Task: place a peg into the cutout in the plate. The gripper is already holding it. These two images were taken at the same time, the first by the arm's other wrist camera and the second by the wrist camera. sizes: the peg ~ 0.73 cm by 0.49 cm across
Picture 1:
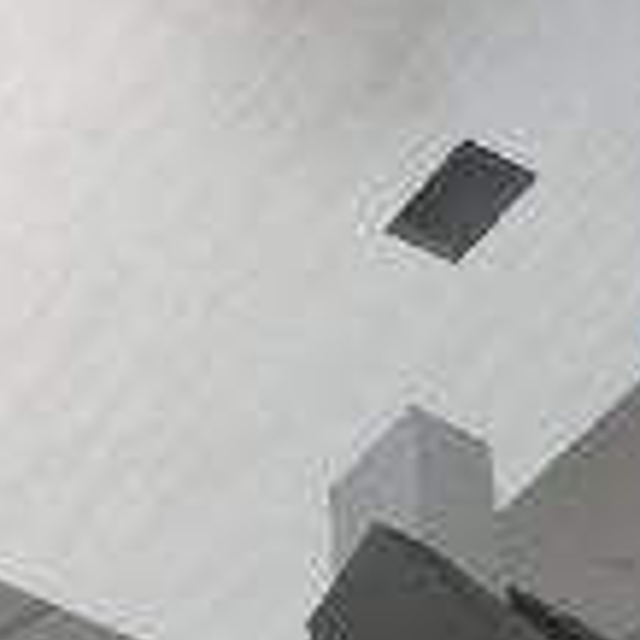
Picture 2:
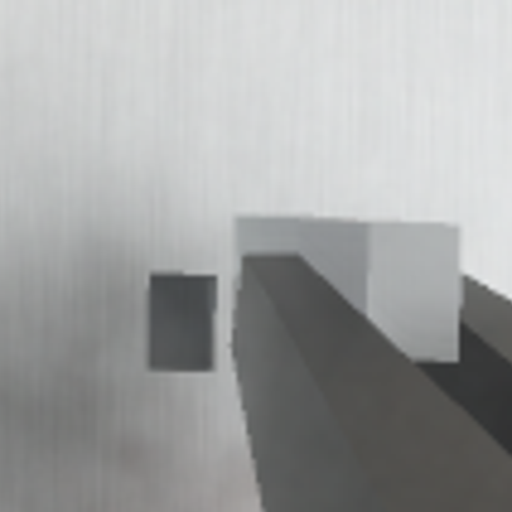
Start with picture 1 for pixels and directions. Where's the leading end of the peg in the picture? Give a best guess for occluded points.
(408, 466)
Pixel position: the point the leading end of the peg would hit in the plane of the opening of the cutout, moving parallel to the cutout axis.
(378, 254)
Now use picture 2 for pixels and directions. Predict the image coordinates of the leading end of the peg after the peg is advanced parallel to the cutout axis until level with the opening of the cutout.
(206, 255)
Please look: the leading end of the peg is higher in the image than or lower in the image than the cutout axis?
Higher
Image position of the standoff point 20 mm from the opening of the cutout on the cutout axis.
(244, 349)
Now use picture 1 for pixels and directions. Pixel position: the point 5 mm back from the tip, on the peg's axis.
(413, 529)
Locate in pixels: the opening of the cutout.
(460, 203)
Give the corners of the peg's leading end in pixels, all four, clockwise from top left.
(411, 404), (489, 442), (404, 525), (329, 489)
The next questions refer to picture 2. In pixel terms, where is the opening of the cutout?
(181, 323)
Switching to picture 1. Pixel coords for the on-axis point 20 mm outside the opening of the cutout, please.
(502, 428)
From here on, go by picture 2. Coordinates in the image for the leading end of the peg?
(269, 269)
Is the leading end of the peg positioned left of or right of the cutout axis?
Right
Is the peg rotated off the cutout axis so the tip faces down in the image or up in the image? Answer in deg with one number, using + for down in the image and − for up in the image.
1
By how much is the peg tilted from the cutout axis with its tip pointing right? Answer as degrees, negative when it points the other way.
-2
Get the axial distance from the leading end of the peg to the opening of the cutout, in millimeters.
18.9 mm
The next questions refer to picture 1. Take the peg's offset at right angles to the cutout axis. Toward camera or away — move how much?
2.6 mm toward the camera.
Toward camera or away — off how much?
2.6 mm away from the camera.
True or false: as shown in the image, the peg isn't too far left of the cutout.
False
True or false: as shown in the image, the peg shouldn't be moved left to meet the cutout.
True
